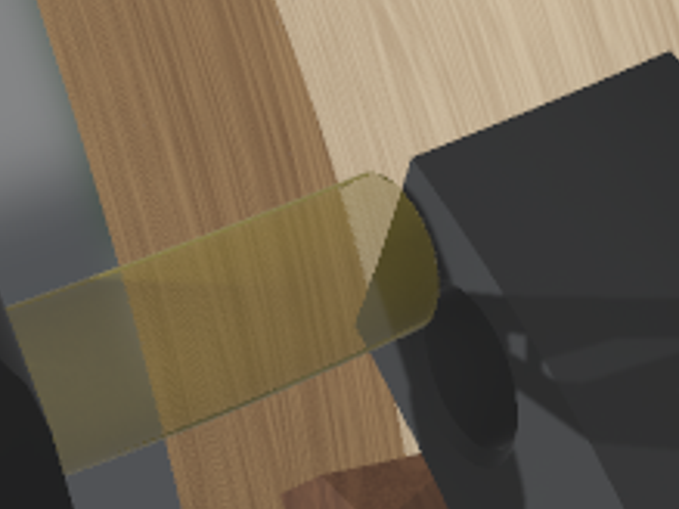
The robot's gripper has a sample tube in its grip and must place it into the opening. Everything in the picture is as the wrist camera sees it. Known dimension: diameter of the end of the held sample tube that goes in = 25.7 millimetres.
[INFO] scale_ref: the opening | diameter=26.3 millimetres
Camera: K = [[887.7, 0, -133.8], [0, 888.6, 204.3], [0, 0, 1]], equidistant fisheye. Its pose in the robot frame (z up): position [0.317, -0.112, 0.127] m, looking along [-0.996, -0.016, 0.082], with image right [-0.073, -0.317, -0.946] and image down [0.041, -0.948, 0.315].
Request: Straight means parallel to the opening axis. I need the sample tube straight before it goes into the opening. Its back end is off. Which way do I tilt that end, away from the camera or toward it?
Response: Away from the camera.
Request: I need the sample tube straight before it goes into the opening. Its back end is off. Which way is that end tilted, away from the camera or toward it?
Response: Toward the camera.
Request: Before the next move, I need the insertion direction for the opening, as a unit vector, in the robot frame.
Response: [0.00, 0.00, -1.00]
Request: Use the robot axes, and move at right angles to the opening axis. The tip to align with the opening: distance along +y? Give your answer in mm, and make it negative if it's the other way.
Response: -19
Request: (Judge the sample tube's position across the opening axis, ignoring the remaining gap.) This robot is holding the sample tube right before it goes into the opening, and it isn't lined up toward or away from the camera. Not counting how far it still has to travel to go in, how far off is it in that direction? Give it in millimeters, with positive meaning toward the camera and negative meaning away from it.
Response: -4 mm
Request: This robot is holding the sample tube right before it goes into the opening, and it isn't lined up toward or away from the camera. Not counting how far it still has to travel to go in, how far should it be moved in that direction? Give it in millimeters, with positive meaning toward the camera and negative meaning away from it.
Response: +4 mm
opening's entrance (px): (459,374)
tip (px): (395,249)
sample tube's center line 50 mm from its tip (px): (107,365)
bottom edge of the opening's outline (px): (486,455)
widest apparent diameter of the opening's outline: 173 px
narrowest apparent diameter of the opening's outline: 79 px
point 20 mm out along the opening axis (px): (348,425)
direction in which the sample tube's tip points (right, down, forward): [0.95, -0.32, -0.04]
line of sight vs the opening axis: 62°
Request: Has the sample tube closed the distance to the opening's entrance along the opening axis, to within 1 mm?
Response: yes
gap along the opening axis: 1 mm
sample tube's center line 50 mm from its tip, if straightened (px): (103,360)
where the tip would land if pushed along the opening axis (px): (398,247)
